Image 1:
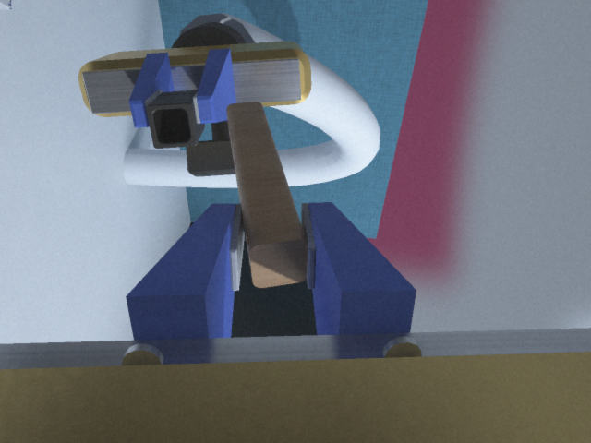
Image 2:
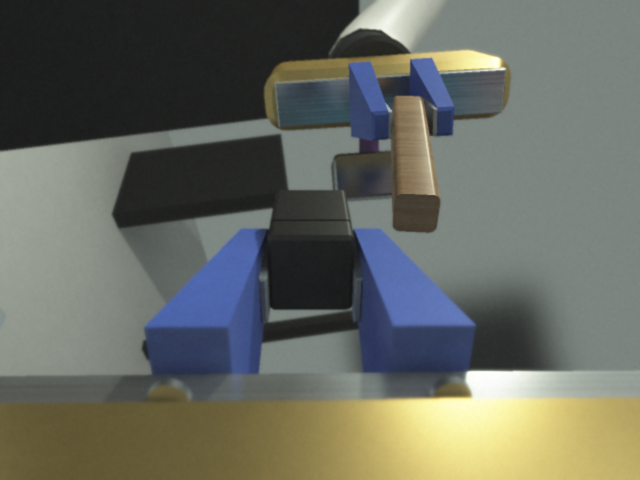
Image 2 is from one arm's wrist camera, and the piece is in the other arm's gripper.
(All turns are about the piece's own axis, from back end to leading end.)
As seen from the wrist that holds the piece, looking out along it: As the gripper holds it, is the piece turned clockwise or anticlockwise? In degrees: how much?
Anticlockwise, 2°
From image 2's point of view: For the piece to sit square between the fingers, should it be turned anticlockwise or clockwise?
Anticlockwise
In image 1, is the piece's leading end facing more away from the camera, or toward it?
Away
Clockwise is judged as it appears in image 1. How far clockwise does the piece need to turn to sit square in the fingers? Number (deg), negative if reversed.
2
